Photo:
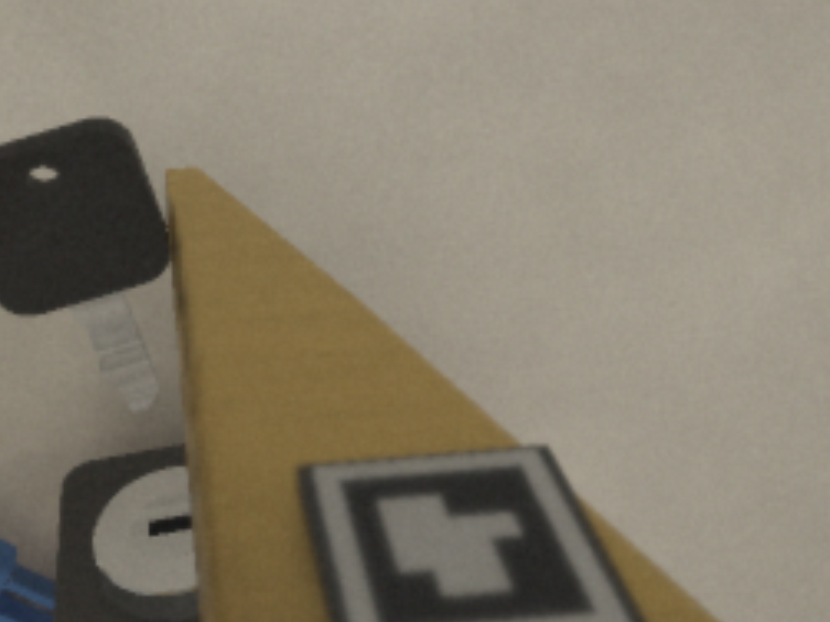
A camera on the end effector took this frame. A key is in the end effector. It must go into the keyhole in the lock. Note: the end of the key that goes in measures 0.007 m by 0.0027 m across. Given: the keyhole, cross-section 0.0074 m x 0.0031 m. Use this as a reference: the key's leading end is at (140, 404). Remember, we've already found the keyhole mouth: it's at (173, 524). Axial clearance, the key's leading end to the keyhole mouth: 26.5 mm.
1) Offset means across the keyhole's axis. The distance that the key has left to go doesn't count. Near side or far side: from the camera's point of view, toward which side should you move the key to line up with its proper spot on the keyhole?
Far side
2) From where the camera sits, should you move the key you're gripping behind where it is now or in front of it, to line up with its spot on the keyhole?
Behind
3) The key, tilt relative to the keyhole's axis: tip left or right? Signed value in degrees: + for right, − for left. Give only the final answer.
8
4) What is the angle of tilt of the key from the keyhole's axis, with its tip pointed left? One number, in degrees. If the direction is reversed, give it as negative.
-8
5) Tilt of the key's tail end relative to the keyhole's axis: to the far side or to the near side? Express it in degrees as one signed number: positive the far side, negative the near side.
-2
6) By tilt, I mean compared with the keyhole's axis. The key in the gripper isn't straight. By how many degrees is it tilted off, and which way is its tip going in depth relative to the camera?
2°, tip away from the camera
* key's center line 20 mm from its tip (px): (94, 295)
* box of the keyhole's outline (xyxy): [148, 512, 197, 537]
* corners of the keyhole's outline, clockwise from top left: (148, 521), (196, 512), (197, 528), (149, 537)
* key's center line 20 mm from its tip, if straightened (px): (114, 285)
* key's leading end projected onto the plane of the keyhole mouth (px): (172, 544)
